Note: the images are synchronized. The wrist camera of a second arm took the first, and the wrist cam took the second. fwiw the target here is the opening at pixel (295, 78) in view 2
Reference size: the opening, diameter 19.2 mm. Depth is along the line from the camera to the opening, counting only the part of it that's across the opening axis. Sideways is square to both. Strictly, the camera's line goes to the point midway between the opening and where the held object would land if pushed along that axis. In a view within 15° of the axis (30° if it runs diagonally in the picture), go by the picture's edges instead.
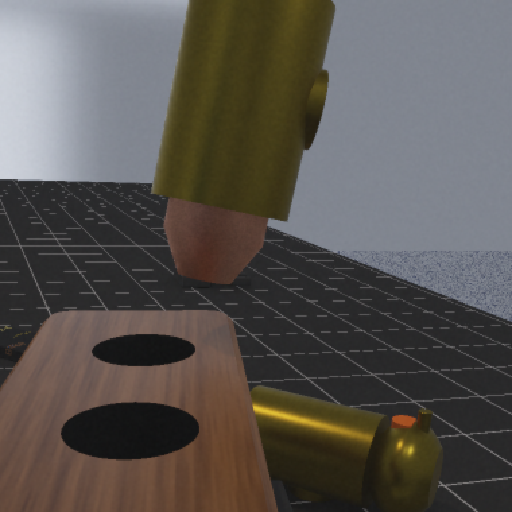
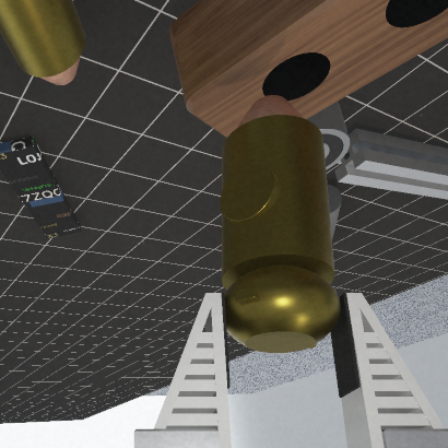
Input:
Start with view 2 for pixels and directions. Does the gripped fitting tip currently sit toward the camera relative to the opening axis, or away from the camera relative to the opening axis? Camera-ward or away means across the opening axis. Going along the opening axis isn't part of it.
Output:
Toward
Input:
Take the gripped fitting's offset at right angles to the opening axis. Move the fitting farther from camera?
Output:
Yes
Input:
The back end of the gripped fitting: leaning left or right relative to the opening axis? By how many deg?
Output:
Left, 9.5°
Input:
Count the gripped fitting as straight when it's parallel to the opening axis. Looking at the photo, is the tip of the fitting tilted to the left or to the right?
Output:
To the right.
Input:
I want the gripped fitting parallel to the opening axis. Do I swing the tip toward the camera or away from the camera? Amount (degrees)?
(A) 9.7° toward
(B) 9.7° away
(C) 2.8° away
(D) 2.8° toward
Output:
A
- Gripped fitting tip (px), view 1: (204, 278)
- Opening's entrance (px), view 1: (143, 349)
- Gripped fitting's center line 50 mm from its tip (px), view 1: (262, 3)
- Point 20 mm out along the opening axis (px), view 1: (141, 242)
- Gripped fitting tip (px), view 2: (269, 109)
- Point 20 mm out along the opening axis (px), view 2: (313, 138)
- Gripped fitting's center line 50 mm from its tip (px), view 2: (276, 276)
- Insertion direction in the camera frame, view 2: [-0.17, -0.95, 0.26]
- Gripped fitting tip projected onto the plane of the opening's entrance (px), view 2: (259, 72)
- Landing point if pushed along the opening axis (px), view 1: (203, 339)
